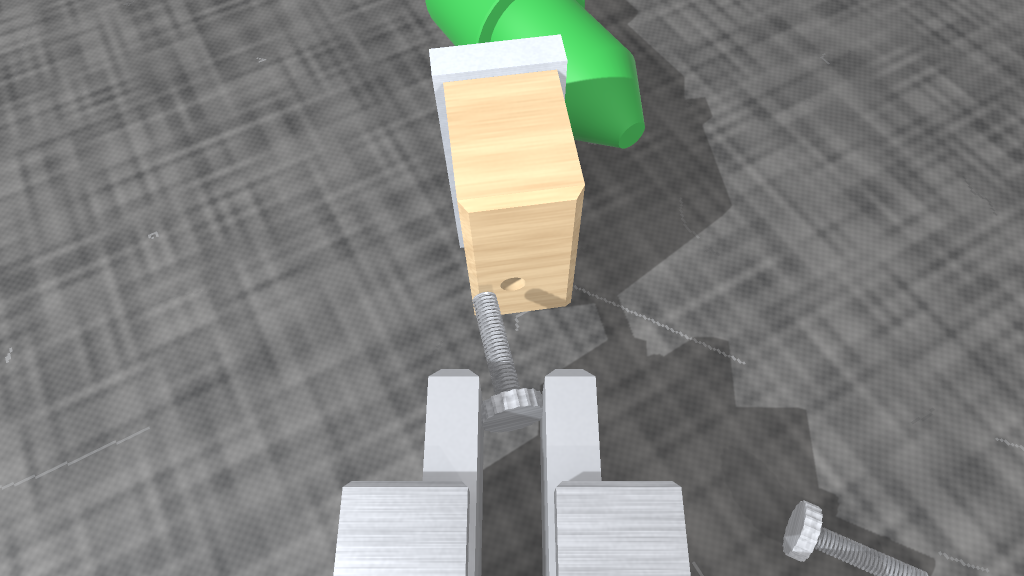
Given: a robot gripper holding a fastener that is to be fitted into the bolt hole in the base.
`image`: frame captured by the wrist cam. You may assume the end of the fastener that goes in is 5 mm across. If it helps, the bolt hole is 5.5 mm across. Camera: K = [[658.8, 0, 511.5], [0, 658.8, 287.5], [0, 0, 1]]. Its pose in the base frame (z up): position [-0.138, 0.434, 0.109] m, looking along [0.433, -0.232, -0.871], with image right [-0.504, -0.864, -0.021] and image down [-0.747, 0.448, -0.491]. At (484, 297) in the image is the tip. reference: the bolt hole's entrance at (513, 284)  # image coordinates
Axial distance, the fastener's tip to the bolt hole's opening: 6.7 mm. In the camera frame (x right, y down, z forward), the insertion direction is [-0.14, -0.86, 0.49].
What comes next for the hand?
Tilt the fastener's back end 6° to the left, pivoting on its tip. Shift the fastener 6 mm to the right and 8 mm further from the camera. Then slide it straight in.
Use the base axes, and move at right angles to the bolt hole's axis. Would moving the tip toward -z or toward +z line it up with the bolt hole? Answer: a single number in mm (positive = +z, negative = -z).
-8
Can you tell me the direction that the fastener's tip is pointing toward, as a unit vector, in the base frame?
[0.96, -0.29, -0.03]
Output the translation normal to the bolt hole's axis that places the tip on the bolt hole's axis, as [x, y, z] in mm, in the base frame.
[-2.5, -6.1, -7.8]
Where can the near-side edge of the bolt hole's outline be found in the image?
(512, 277)
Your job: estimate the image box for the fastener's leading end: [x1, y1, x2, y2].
[472, 291, 495, 304]
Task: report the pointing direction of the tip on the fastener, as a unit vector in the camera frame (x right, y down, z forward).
[-0.23, -0.83, 0.50]
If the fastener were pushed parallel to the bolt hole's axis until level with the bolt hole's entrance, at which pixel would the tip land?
(480, 269)
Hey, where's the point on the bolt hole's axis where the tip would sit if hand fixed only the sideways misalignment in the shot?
(517, 311)
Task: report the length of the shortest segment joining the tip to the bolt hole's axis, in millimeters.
10
